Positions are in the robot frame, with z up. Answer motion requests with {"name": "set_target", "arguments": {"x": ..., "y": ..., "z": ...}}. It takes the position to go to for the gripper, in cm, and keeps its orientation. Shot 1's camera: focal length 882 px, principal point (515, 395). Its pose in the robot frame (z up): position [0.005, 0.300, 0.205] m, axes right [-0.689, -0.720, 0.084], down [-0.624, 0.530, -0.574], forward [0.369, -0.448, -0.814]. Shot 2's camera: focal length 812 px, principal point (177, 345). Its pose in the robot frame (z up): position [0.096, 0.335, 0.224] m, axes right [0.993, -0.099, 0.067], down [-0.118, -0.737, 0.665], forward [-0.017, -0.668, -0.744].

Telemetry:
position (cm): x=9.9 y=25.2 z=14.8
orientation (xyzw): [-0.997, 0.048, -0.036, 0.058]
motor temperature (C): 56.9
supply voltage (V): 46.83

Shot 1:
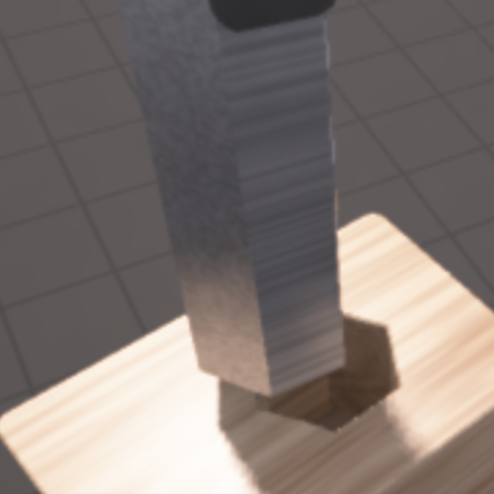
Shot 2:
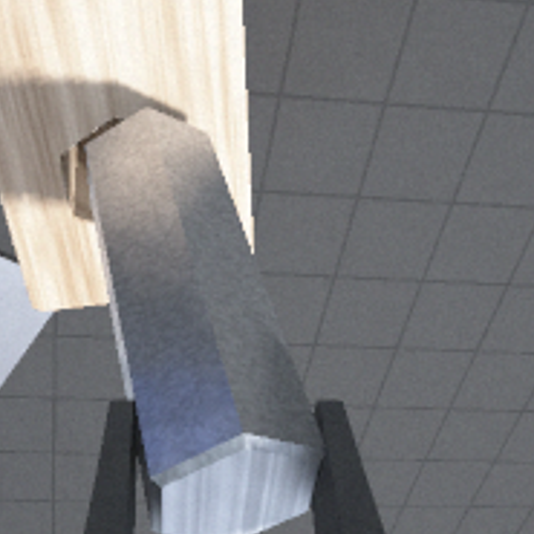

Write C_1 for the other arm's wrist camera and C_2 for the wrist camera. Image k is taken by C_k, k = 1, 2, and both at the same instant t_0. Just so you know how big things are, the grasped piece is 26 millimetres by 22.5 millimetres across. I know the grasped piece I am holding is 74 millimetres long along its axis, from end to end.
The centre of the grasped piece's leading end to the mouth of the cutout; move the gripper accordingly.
{"name": "set_target", "arguments": {"x": 9.4, "y": 24.6, "z": 14.3}}
